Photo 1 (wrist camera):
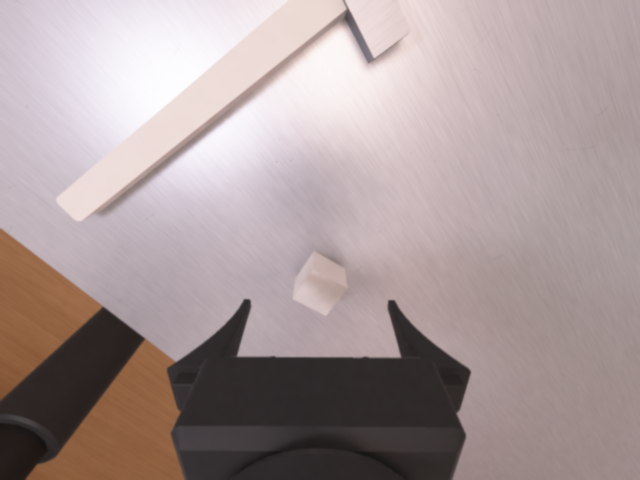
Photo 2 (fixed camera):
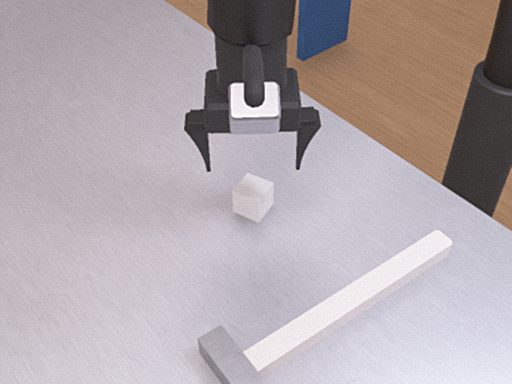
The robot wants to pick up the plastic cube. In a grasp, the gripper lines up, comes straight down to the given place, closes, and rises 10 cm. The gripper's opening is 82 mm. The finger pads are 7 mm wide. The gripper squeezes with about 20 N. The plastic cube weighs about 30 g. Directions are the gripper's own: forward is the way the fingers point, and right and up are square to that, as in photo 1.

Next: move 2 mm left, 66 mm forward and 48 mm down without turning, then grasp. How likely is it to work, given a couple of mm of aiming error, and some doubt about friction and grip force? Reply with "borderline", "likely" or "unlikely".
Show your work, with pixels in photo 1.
Open fingertips: [269, 302] and [363, 303]
Their height above the table: 19 mm
Way in: clear.
The fingers overlap it by 13 mm from their tips.
They meet a corner or a slope.
That's too steep for friction to hold.
Answer: unlikely
